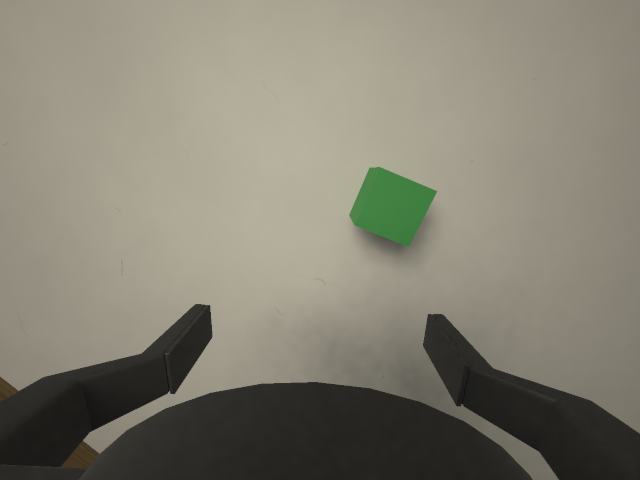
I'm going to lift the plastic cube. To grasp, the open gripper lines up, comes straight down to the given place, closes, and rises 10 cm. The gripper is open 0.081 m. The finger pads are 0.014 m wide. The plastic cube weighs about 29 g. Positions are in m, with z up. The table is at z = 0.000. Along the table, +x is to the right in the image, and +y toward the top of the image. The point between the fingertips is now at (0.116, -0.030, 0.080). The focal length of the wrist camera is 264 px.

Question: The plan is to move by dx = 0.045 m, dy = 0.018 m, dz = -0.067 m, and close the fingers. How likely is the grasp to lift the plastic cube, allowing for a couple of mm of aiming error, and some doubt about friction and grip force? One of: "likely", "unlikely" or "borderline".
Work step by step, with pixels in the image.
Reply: Open fingertips: (328, 233) and (462, 239)
Their height above the table: 0.012 m
Way in: clear.
The fingers overlap it by 0.019 m from their tips.
They meet a corner or a slope.
That's too steep for friction to hold.
Answer: unlikely
